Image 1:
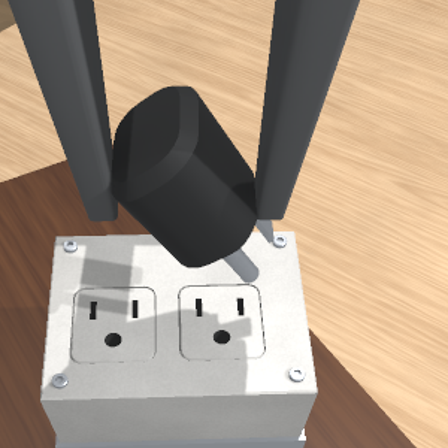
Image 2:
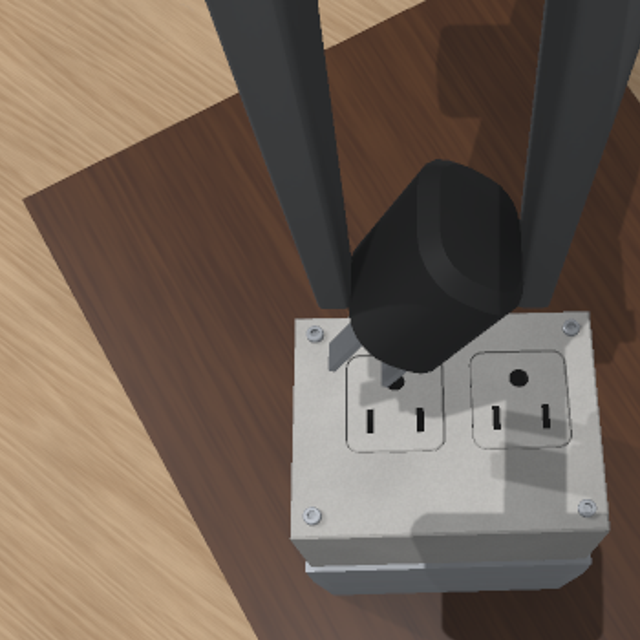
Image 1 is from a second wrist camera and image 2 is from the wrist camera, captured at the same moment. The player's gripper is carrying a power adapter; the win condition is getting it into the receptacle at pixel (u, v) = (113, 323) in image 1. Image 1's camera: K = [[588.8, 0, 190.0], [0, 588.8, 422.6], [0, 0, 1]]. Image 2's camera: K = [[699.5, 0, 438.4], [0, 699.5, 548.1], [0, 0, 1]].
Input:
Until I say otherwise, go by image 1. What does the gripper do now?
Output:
Swing the power adapter's back end 34° right, pivoting on its tip. Move the power adapter 39 mm left. Then push it straight in.
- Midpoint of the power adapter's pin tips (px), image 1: [250, 258]
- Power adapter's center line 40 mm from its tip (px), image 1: [158, 149]
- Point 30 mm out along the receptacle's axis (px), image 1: [100, 253]
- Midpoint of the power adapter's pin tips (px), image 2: [358, 345]
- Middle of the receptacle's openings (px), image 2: [520, 398]
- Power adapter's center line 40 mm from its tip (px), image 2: [465, 243]
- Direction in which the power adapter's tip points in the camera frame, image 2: [-0.56, 0.21, 0.80]
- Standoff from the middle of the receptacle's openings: 27 mm
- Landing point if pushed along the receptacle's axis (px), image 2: [369, 402]
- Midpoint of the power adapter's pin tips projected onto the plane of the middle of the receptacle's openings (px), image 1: [242, 321]
